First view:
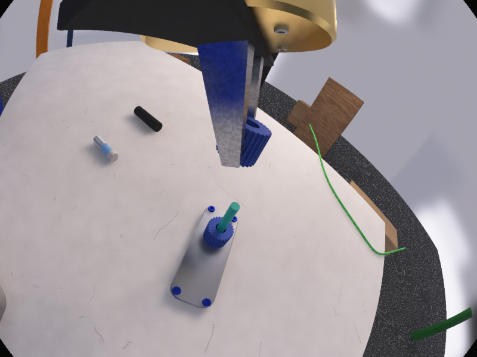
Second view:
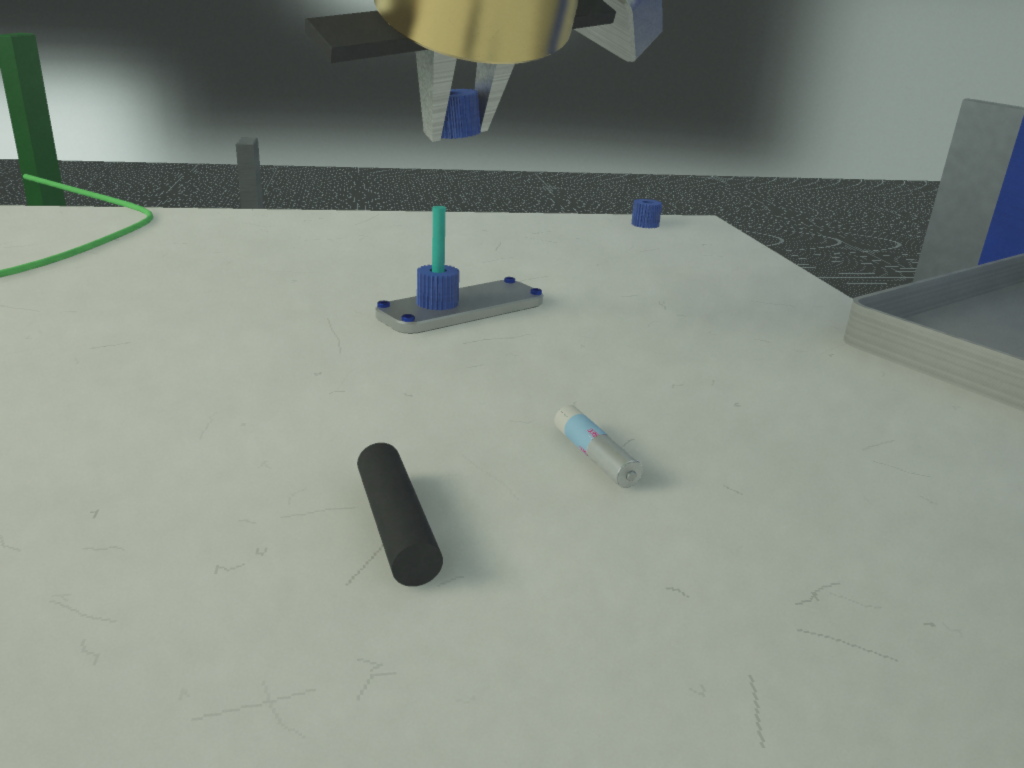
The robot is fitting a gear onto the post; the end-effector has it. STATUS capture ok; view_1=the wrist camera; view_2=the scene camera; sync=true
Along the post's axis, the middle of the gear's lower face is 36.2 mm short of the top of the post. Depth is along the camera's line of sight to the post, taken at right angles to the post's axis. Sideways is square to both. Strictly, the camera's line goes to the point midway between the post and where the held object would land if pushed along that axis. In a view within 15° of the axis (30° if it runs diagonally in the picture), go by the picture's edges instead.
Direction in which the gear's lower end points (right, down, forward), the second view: [0.06, 0.87, 0.49]
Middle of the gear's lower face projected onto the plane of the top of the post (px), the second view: [455, 213]
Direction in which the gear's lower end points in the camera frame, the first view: [-0.40, 0.73, 0.55]
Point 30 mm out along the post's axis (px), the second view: [440, 143]

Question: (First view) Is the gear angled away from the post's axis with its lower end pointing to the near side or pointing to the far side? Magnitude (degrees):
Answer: Near side, 8°

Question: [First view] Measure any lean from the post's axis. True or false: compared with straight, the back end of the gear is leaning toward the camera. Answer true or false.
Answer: false
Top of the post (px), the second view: [439, 207]
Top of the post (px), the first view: [235, 206]
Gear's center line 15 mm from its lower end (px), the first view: [249, 127]
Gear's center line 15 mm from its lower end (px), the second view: [454, 98]
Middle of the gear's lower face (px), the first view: [235, 153]
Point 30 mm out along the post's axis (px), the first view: [255, 174]
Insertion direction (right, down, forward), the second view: [-0.05, 0.91, 0.42]
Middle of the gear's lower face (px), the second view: [457, 133]
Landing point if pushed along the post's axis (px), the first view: [215, 196]

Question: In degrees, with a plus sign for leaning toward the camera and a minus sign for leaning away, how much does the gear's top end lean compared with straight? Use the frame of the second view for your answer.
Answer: +4°

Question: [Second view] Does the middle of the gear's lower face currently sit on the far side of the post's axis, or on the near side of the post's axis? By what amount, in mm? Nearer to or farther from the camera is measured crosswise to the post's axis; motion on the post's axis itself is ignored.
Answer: Near side, 11.5 mm

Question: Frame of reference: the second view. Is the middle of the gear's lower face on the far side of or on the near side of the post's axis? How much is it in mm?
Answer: Near side, 11.5 mm
